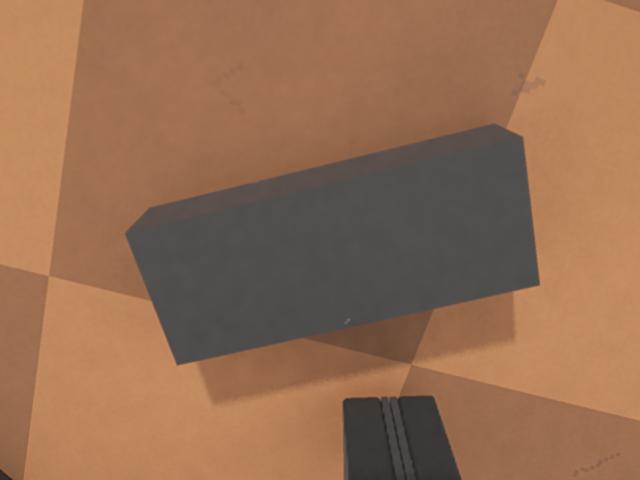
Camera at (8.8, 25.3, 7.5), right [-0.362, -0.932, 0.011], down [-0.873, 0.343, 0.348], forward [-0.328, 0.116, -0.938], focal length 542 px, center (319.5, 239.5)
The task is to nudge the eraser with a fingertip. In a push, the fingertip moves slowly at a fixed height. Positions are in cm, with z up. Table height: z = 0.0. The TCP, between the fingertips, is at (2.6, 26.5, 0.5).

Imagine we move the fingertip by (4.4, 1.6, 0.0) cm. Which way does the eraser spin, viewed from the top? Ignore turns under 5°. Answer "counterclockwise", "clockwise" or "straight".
clockwise
